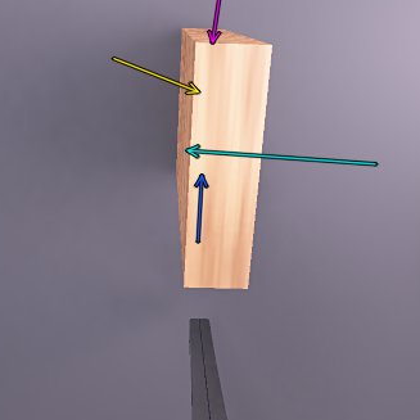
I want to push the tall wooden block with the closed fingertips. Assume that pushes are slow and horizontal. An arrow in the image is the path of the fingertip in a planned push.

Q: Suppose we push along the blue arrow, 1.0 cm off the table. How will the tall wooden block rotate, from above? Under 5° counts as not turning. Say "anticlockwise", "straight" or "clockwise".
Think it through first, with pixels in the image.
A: The push goes from (198, 241) to (201, 175).
In the image, it goes mostly up.
The center of mass is at (208, 130). Projected to the push's height, it's at (201, 111).
The push's line passes through the center of mass.
Pushing up, through the center of mass, slides it with almost no turn.
Answer: straight
